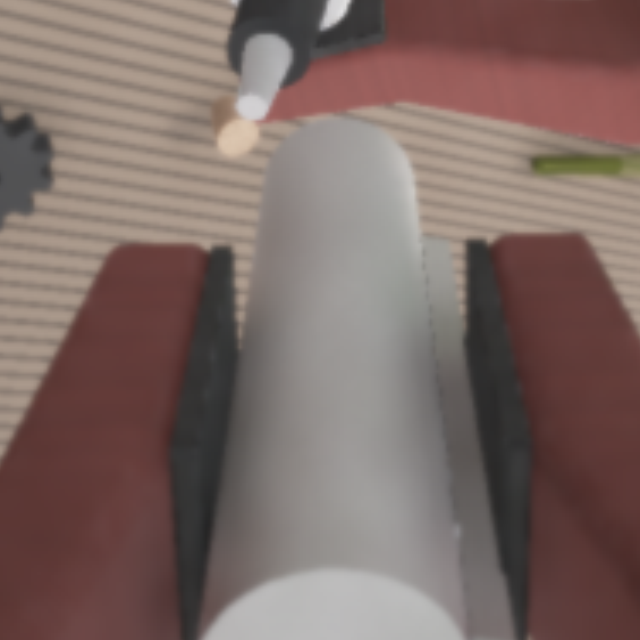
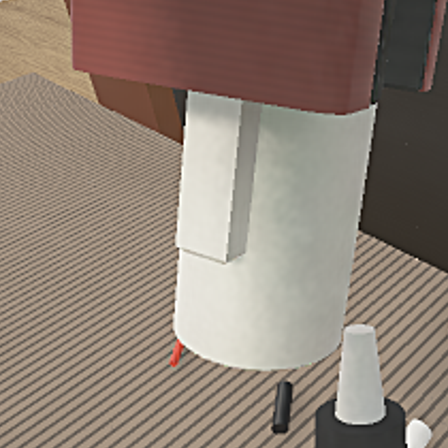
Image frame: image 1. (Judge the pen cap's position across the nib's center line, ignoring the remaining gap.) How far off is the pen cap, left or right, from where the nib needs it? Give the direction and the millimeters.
10 mm right

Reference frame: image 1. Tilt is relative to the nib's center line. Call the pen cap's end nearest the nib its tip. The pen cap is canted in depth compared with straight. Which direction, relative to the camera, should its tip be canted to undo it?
Toward the camera

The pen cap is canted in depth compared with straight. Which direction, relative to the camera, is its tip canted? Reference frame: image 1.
Away from the camera

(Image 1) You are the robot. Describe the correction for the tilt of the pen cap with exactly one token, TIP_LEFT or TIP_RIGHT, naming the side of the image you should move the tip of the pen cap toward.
TIP_RIGHT

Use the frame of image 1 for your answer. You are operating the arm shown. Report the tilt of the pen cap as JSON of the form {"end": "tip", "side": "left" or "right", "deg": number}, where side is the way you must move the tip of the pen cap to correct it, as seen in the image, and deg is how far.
{"end": "tip", "side": "right", "deg": 4.0}

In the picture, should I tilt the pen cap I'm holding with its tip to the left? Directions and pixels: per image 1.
No

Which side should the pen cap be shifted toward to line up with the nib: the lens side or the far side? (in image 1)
the lens side
